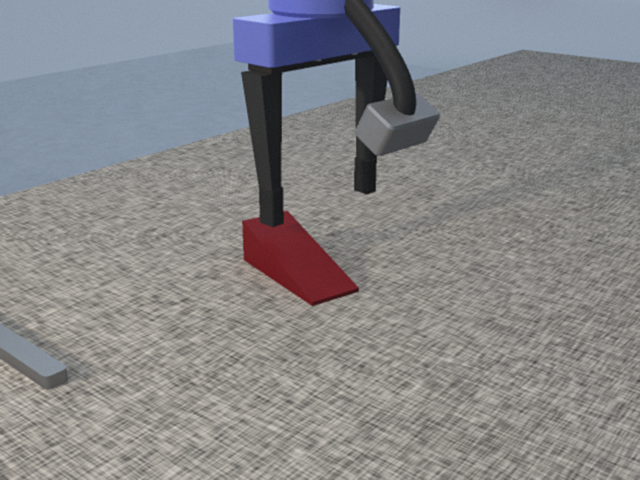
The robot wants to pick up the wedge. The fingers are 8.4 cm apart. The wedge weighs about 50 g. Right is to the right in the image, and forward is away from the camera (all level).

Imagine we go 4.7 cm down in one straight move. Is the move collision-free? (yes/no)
no
